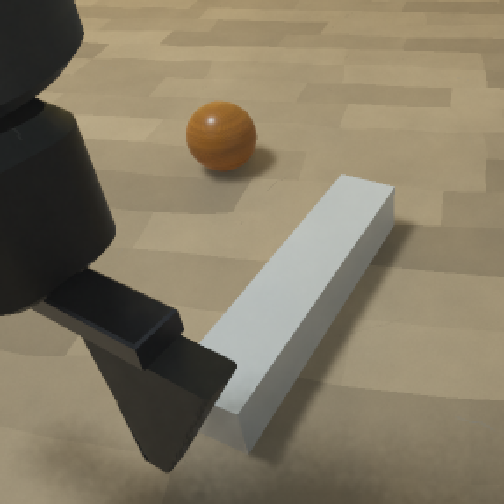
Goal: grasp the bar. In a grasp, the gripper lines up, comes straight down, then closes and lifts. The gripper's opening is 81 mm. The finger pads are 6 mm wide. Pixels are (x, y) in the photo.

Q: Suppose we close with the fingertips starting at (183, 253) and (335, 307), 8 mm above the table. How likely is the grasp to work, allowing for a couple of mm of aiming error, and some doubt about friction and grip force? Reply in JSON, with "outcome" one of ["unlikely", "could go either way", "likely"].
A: {"outcome": "could go either way"}
